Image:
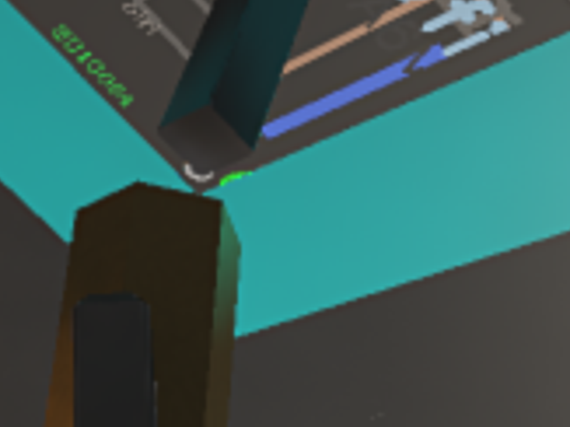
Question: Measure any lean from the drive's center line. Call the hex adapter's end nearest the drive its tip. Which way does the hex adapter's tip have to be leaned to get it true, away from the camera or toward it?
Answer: Away

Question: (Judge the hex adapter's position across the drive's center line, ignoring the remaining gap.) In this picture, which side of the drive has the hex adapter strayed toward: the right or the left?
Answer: It has strayed toward the left.

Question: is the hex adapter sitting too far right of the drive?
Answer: no

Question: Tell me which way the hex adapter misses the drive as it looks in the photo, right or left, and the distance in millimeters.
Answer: Left, 1 millimeter

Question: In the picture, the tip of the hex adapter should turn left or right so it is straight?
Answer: right

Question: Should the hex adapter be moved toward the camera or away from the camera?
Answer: toward the camera

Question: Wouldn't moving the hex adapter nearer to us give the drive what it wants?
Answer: Yes

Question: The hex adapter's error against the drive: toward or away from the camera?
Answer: Away

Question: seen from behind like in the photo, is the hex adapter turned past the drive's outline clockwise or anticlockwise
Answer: anticlockwise

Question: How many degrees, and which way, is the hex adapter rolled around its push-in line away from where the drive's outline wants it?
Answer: 30° counterclockwise.

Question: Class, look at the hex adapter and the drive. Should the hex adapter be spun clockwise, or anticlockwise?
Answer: clockwise
